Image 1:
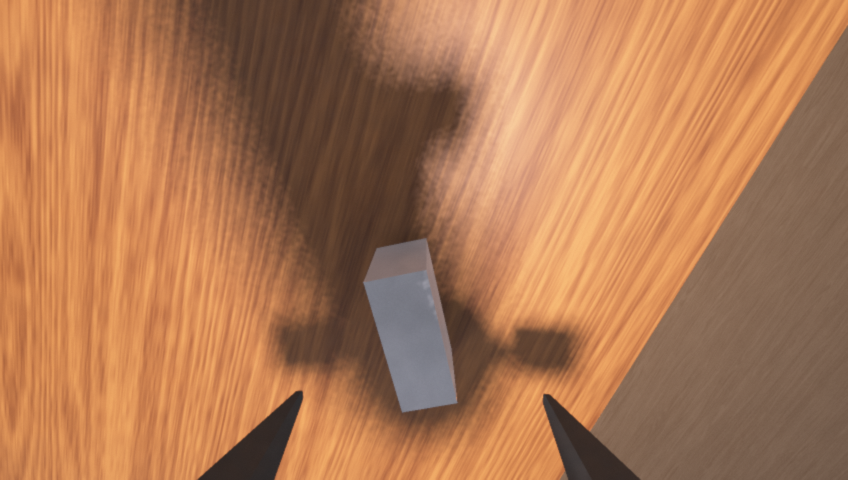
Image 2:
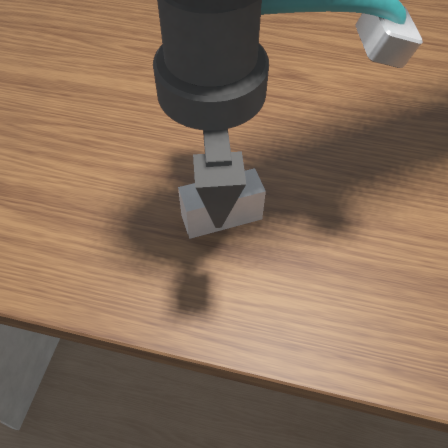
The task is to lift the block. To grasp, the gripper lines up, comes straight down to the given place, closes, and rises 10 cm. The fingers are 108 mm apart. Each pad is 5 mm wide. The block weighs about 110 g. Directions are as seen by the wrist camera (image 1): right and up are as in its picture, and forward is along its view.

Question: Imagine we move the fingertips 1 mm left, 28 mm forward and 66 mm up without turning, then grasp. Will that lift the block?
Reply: No.

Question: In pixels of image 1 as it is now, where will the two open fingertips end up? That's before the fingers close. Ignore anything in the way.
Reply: (319, 246) and (524, 248)

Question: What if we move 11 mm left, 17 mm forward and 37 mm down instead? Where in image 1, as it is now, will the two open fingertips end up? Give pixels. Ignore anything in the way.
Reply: (292, 454) and (509, 456)

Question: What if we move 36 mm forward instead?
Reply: (325, 365) and (521, 368)
